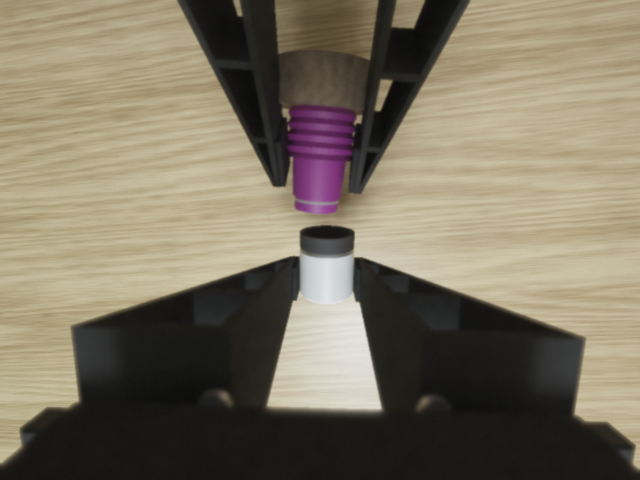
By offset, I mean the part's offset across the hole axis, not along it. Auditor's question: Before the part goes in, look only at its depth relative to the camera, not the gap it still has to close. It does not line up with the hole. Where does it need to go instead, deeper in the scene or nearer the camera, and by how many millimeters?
Deeper in the scene, 6 mm
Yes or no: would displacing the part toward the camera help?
No
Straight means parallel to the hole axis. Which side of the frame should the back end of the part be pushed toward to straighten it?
Left
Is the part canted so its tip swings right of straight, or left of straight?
Left
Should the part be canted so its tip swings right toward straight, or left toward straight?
Right
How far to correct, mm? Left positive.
-6 mm
